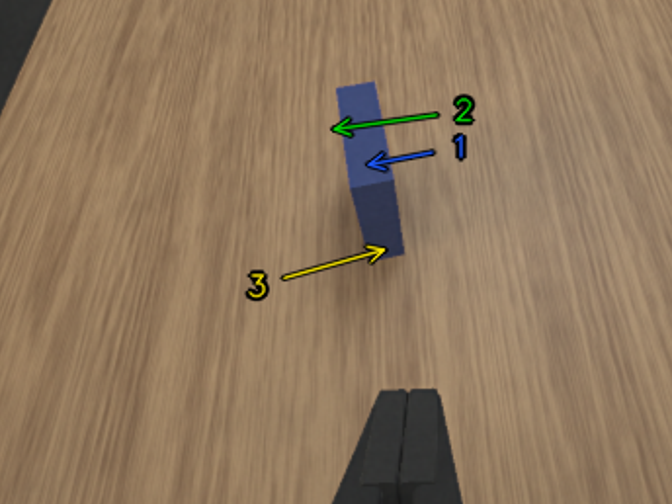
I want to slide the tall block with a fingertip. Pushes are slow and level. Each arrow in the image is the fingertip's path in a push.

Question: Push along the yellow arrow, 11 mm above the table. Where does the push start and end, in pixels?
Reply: From (283, 278) to (384, 249)

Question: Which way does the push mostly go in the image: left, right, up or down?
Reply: right

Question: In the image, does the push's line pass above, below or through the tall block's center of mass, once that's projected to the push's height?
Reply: Below it

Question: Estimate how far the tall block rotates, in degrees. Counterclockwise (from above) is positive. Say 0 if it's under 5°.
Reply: 22
